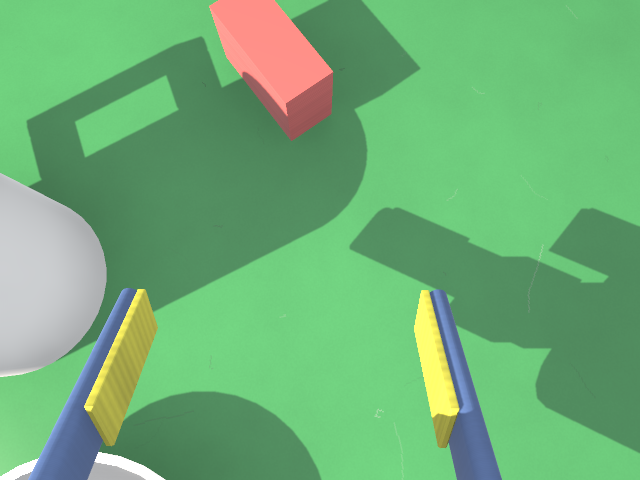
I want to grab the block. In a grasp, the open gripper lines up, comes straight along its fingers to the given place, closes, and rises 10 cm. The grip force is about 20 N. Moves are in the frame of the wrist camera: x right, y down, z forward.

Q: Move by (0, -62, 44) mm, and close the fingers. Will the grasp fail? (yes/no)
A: yes

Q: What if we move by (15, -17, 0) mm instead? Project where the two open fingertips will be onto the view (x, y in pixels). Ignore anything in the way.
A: (207, 243) and (472, 244)

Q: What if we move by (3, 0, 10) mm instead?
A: (174, 302) and (418, 304)

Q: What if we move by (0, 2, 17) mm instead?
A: (173, 306) and (405, 307)

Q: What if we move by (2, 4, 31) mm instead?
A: (192, 305) and (404, 306)

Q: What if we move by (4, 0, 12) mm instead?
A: (181, 301) and (421, 302)

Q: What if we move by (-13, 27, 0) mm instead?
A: (103, 407) and (368, 408)

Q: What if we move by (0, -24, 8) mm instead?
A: (162, 221) and (411, 222)
